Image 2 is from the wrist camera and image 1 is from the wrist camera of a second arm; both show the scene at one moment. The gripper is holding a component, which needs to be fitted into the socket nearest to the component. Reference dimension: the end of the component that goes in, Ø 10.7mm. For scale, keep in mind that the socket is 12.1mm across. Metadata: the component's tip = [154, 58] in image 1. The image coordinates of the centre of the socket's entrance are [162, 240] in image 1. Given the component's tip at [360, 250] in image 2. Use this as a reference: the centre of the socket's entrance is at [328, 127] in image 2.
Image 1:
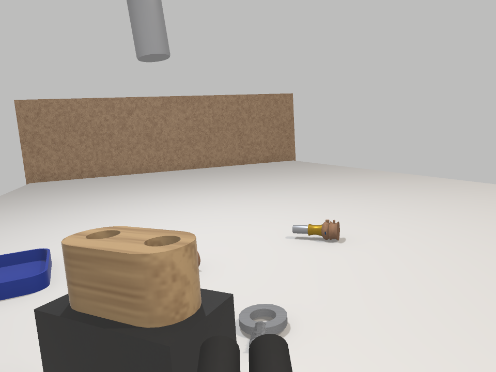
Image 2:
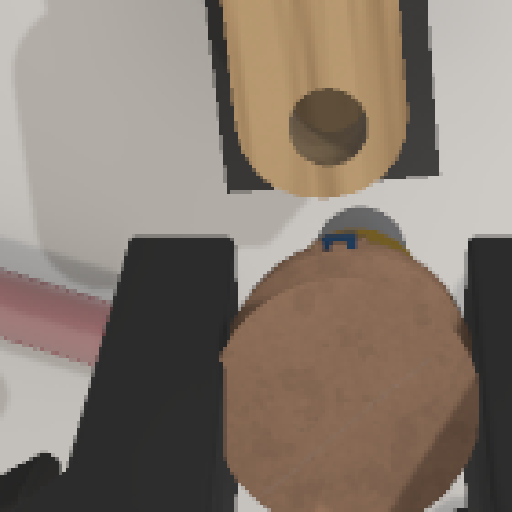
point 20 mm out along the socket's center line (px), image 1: [156, 181]
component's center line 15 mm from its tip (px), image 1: [145, 9]
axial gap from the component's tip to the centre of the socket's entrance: 60 mm
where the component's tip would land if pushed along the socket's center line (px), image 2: [358, 122]
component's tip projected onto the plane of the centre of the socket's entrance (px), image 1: [170, 236]

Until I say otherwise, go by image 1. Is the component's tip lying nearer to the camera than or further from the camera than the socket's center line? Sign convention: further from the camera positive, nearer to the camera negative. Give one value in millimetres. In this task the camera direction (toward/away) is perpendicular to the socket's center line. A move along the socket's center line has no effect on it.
+4

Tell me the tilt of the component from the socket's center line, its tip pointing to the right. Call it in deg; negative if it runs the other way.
+4

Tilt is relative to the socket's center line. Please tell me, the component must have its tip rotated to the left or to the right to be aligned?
To the left.

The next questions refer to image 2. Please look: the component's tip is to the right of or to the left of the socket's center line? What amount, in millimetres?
right, 5 mm

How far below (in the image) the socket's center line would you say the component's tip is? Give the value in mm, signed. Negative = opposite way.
-1
